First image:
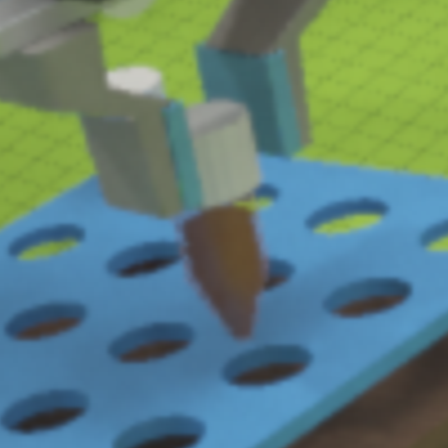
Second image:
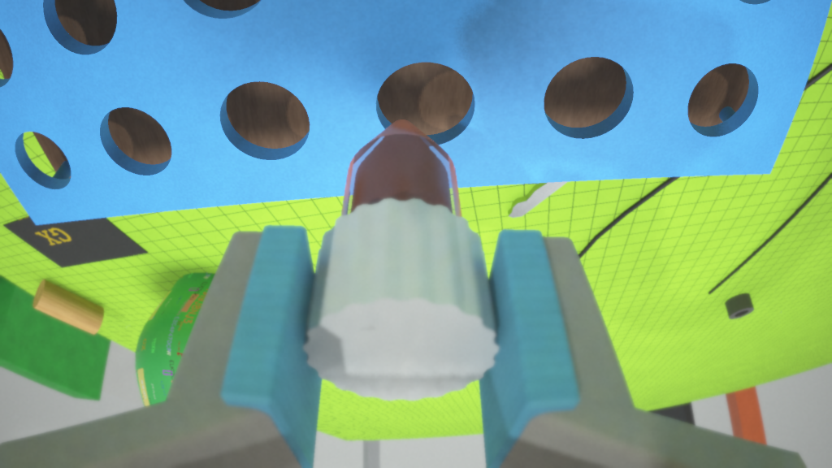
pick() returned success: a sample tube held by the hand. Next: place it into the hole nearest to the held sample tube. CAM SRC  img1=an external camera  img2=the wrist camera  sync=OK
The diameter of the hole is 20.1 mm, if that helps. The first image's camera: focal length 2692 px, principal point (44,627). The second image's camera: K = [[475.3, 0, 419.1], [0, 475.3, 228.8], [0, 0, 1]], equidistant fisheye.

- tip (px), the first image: (243,338)
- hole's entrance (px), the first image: (266,365)
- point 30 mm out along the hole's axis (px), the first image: (240,237)
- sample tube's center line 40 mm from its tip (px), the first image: (203,161)
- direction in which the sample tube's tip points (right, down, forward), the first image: [0.24, 0.86, 0.45]
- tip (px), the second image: (402,129)
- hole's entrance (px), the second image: (425,106)
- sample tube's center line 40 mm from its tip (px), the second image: (401,298)
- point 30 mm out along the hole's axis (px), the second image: (429,206)
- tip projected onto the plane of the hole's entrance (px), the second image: (403,106)
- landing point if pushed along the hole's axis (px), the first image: (251,374)

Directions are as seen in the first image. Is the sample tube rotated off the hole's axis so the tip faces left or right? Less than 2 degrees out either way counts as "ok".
ok

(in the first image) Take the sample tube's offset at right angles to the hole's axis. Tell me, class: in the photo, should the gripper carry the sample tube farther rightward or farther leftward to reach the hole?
It should carry it farther rightward.

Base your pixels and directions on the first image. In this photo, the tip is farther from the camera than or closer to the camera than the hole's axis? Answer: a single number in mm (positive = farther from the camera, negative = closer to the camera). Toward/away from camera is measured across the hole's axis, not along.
-2.8

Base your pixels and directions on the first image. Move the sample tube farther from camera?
Yes

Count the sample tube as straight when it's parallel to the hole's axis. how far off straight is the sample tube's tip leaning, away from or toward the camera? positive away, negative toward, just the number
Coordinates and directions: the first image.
-2°

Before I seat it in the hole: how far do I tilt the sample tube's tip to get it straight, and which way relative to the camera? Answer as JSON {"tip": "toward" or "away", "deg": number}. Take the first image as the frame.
{"tip": "away", "deg": 2}

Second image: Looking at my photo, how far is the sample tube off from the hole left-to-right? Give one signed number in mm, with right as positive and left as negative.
-4.6 mm

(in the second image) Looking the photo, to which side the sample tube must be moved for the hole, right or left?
Right
